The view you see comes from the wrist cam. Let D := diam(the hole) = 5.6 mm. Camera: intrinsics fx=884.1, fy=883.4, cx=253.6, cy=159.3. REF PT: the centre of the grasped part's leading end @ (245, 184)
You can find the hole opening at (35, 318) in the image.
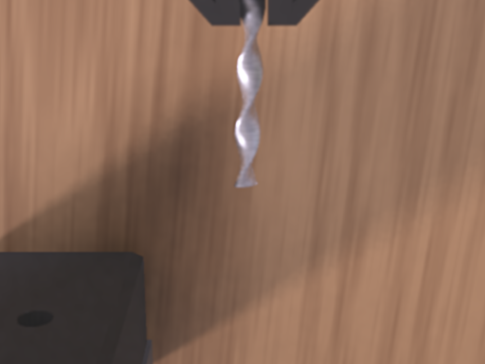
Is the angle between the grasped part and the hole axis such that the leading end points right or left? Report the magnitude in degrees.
2° left
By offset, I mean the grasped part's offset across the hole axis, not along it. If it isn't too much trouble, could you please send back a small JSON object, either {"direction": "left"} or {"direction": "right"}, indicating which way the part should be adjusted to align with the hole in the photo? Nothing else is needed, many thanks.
{"direction": "left"}
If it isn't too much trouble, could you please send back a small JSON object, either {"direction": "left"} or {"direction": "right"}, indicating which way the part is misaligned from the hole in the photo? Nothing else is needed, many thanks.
{"direction": "right"}
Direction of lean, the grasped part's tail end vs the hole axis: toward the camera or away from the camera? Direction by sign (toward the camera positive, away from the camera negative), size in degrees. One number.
+1
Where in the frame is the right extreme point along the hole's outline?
(53, 317)
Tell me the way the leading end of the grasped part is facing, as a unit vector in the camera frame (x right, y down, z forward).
[-0.04, 0.95, 0.30]
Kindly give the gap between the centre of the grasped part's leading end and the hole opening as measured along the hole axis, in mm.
21.6
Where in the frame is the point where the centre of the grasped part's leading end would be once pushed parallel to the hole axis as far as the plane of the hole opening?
(245, 312)
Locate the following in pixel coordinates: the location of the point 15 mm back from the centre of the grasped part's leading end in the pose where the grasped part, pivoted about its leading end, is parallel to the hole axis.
(245, 88)
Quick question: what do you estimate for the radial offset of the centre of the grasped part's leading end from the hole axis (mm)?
33.3
